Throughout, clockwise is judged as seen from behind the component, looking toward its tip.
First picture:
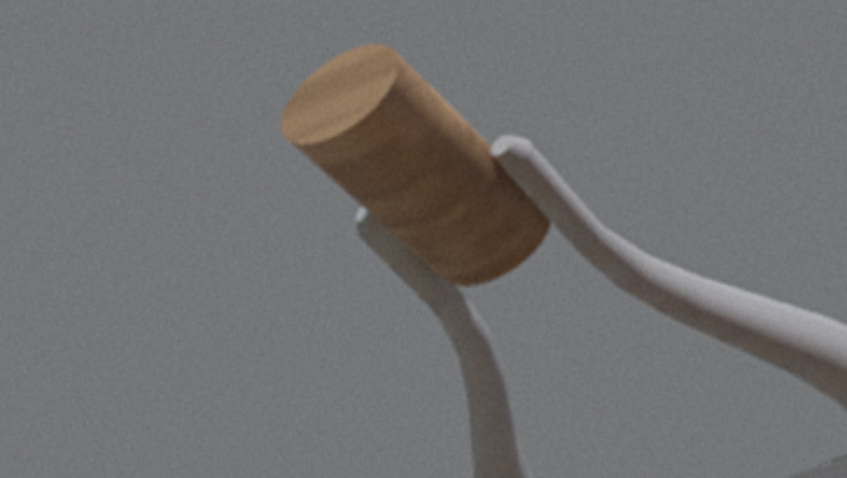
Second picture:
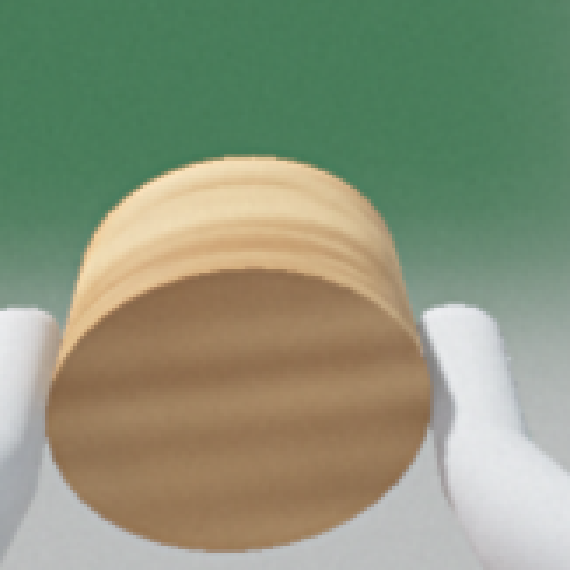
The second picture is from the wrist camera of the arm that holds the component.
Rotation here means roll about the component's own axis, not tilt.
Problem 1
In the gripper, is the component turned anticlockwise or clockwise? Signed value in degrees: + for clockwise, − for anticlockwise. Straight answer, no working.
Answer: -7
